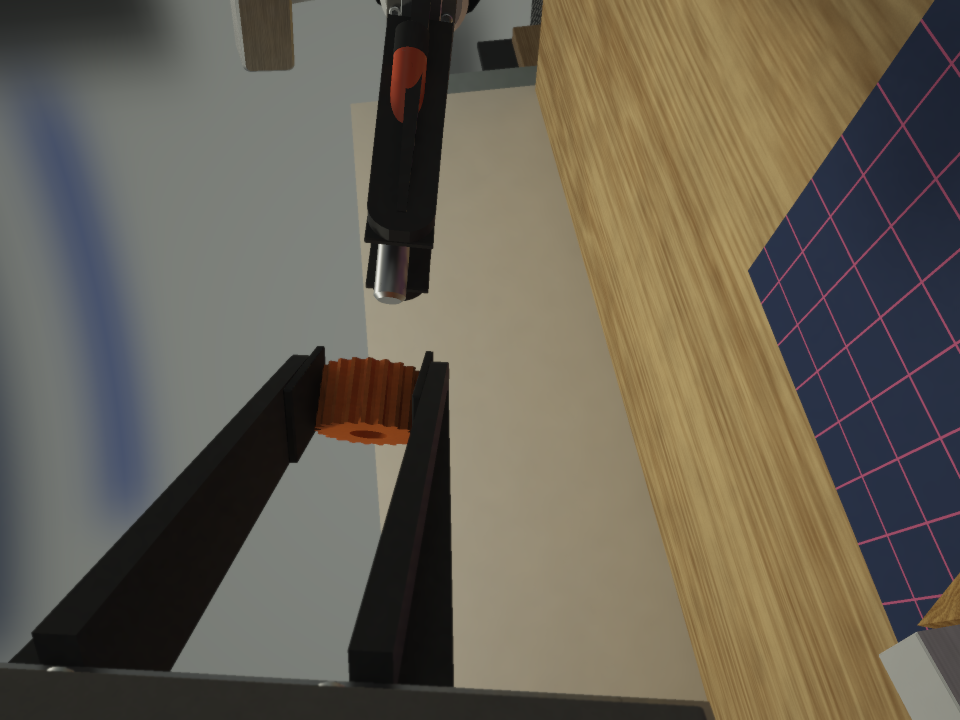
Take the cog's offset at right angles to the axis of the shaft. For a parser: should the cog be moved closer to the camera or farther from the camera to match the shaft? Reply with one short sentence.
It should be moved farther from the camera.
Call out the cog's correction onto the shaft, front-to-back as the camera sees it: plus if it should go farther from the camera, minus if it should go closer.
+13 mm
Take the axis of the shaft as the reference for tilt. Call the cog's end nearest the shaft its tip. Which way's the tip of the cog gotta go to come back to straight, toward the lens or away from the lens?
Toward
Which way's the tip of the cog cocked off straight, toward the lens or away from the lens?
Away
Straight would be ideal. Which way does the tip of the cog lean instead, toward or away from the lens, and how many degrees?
Away from the lens, 7°
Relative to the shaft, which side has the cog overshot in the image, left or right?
Left
